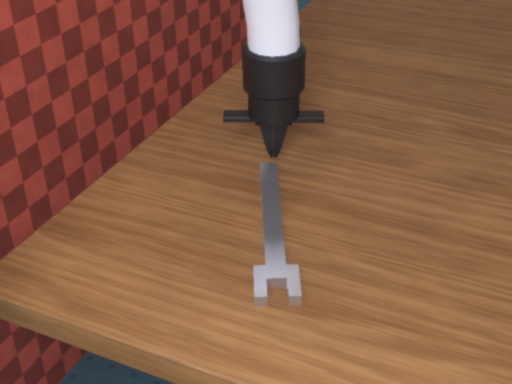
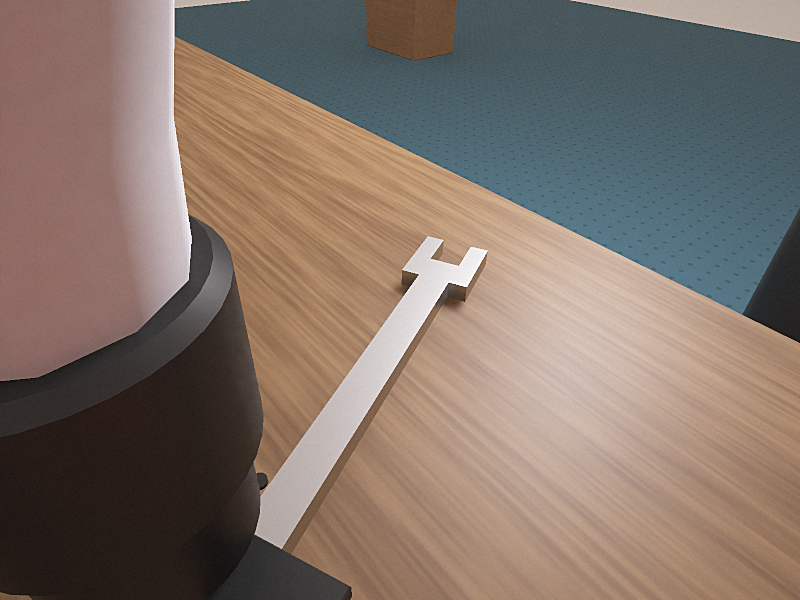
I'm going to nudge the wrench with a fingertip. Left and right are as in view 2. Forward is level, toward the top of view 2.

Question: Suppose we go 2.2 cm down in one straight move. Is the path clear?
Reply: No
